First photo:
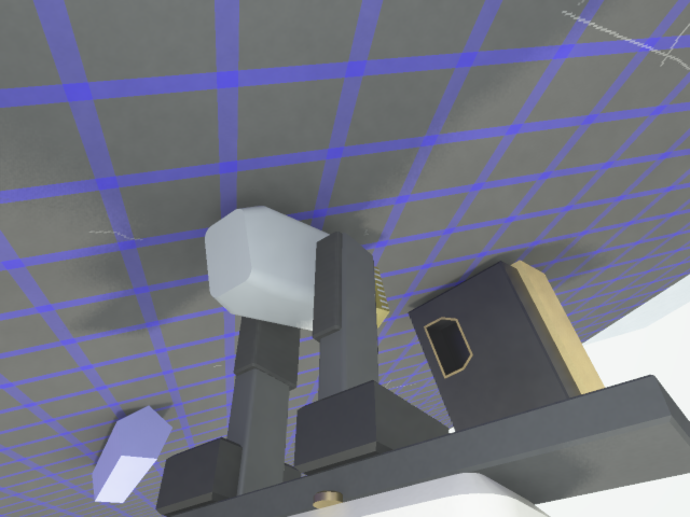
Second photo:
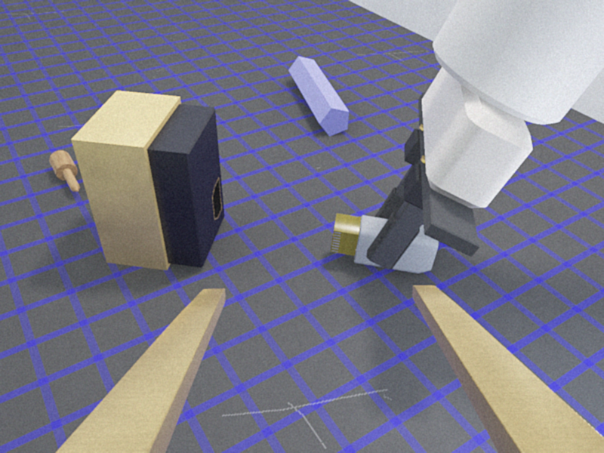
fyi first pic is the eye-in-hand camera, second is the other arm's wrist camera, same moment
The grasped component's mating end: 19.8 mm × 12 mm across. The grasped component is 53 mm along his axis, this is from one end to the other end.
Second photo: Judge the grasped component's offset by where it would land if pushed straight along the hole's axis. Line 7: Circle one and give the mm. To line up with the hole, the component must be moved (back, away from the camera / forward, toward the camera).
Back, away from the camera, 2.4 mm
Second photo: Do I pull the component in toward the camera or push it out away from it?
Push it out away from the camera, 2.4 mm.
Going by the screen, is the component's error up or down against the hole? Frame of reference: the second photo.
The error is down on the screen.
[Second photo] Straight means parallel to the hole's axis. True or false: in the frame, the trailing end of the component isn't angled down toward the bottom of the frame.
False
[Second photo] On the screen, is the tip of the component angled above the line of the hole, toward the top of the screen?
Yes
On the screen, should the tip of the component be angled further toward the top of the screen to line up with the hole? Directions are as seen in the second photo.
No
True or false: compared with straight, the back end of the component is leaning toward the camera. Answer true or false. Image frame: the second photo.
false
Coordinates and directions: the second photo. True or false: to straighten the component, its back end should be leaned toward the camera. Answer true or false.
true
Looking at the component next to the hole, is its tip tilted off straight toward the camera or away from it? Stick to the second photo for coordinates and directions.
Its tip is tilted off toward the camera.
